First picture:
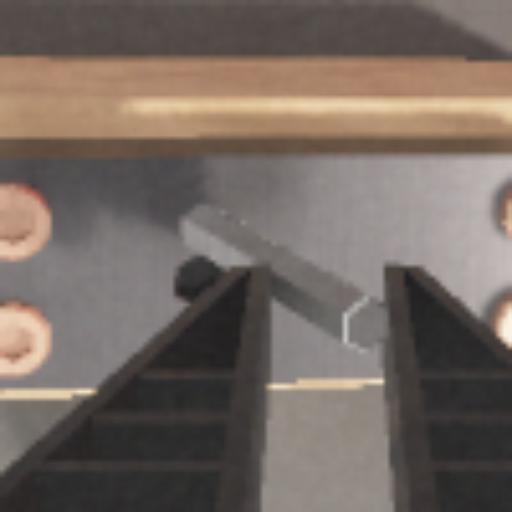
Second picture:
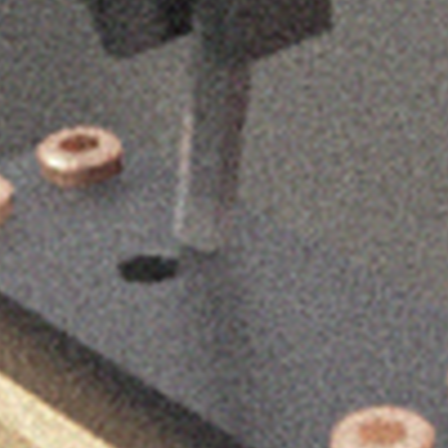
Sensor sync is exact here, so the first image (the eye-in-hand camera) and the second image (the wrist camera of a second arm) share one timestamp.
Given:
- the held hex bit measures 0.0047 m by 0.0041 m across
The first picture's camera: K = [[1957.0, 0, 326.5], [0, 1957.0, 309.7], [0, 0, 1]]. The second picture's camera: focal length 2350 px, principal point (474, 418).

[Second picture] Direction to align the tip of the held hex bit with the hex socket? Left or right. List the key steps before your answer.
Tip at (202, 235), hex socket at (149, 267)
Gap along the axis ≈ 0.6 mm
Pushed straight in, it lands at (203, 241)
Its miss has a component of 55.7 px right
Scale that way ≈ 13.15 px/mm
Offset = 55.7 / 13.15 = 4.2 mm
=> Left
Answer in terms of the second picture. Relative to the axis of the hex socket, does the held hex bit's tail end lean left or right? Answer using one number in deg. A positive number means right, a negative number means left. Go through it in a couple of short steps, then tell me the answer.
Tip at (202, 235)
10 mm back along its center line: (213, 131)
If it were straight, that would be at (193, 118)
The difference has a component of 19.0 px right
At about 13.49 px/mm, that's 19.0 / 13.49 = 1.4 mm
Its tail end leans asin(1.4 / 10) = 8° that way, so its tip points left
=> 8
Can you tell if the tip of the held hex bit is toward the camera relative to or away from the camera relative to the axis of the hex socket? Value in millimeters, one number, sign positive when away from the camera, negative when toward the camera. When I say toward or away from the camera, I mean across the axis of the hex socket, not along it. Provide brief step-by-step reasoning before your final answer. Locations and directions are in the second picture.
The second picture: tip at (202, 235), hex socket at (149, 267)
The first picture: tip at (202, 226), hex socket at (201, 281)
Let g be the gap along the axis, d the offset away from the second picture's camera, and s the offset to the right in the second picture
s ≈ 4.2 mm
In the second picture it looks 2.1 mm out along the axis: 0.87 g + 0.49 d - 0.01 s = 2.1
In the first picture it looks -4.2 mm out along the axis: 0.33 g - 0.87 d - 0.36 s = -4.2
Solving: g = 0.6 mm, d = 3.3 mm
=> 3.3
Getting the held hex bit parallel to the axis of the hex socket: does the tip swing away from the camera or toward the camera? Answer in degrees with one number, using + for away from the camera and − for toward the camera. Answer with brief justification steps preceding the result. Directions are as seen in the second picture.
If it were straight, the held hex bit would be seen about 61° from end-on
It's seen about 50° from end-on
Its tail end leans 61 - 50 = 11° toward the camera, so its tip points away from the camera
=> -11
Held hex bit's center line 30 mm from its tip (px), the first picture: (362, 322)
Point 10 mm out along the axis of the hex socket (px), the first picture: (222, 314)
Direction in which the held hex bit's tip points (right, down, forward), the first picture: [-0.47, -0.28, 0.84]
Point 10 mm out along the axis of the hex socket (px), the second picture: (138, 149)
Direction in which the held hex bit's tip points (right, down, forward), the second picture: [-0.16, 0.71, 0.68]
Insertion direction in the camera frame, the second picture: [0.01, 0.83, 0.55]
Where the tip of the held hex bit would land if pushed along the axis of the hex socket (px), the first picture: (201, 224)
